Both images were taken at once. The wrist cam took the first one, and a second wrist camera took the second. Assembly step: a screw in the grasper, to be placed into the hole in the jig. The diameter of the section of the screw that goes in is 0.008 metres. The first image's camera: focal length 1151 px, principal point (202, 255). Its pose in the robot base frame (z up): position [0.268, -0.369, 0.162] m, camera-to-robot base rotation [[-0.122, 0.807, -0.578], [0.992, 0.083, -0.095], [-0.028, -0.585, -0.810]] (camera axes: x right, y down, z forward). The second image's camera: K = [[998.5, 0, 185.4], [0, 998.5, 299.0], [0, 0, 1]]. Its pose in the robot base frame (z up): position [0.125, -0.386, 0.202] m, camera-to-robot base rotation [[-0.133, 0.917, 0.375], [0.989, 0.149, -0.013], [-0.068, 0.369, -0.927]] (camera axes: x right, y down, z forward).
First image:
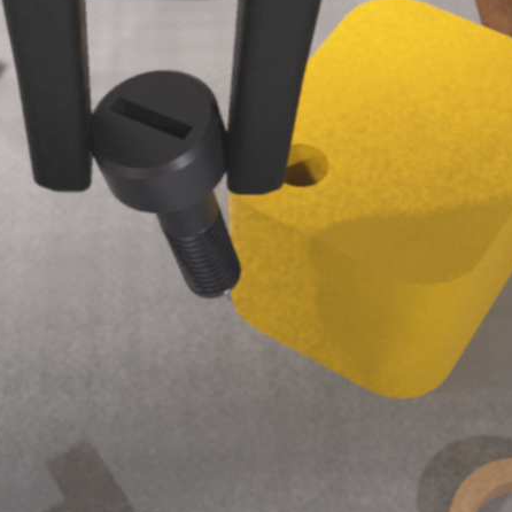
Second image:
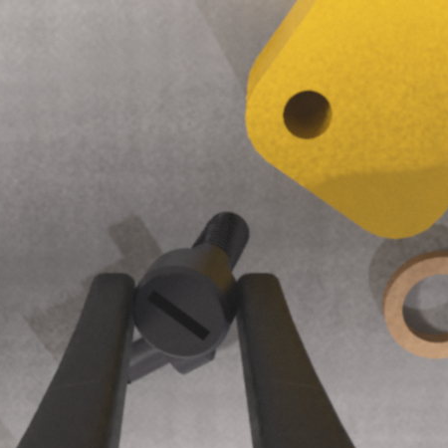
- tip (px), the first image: (213, 274)
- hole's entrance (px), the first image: (300, 165)
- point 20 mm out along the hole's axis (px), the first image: (306, 67)
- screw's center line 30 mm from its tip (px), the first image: (160, 142)
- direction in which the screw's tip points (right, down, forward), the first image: [0.21, 0.52, 0.83]
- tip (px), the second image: (228, 231)
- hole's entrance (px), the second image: (307, 115)
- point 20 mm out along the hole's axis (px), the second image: (313, 141)
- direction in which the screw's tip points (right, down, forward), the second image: [0.25, -0.42, 0.87]
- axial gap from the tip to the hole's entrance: 2 mm
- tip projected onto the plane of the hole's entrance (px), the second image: (228, 228)
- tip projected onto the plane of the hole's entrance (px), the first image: (213, 282)
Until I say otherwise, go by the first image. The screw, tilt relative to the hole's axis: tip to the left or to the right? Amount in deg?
right, 10 deg
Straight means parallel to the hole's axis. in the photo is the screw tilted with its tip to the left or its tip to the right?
right
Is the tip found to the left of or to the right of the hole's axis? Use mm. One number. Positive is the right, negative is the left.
-12
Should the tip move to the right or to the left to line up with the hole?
right
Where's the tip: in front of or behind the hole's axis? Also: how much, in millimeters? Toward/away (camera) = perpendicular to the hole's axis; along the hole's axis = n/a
in front, 21 mm
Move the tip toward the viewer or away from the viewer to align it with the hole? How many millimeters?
away, 21 mm
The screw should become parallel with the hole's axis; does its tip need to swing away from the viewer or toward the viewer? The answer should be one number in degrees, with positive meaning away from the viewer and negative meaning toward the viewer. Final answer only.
-4
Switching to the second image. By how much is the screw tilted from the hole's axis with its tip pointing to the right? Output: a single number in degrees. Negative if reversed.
11
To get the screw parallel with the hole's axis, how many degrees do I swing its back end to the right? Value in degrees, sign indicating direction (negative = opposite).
11
